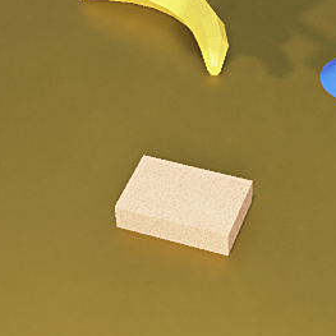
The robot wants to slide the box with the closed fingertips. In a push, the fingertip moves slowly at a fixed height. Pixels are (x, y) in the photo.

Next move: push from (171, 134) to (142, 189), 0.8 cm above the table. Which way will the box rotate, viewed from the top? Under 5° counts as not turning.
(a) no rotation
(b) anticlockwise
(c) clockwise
b

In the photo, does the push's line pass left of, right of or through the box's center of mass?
Left of it

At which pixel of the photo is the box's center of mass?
(184, 204)

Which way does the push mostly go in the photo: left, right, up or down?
down
